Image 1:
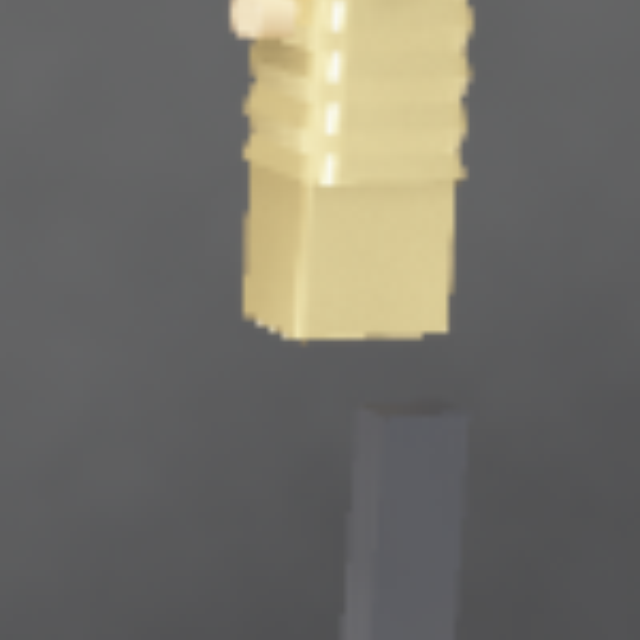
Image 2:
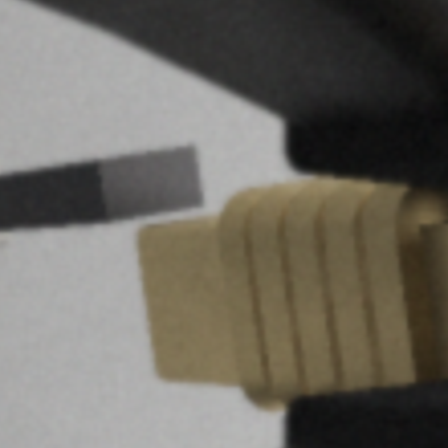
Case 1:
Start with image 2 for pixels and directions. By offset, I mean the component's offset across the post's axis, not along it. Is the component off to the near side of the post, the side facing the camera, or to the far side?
far
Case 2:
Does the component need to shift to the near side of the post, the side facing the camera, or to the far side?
near
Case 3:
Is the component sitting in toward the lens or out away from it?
out
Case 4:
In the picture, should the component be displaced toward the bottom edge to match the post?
No
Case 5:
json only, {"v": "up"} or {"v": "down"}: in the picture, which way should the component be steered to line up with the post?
{"v": "up"}
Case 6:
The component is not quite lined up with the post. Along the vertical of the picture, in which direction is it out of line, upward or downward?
Downward
